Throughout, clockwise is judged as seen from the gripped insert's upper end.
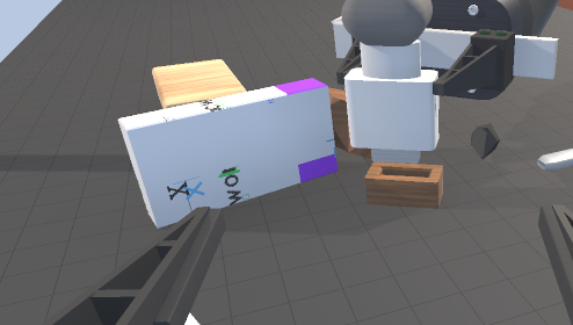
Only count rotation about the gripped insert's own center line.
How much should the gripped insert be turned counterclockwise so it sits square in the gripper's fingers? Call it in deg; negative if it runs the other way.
-13
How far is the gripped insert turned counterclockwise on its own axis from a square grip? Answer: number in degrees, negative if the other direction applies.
13
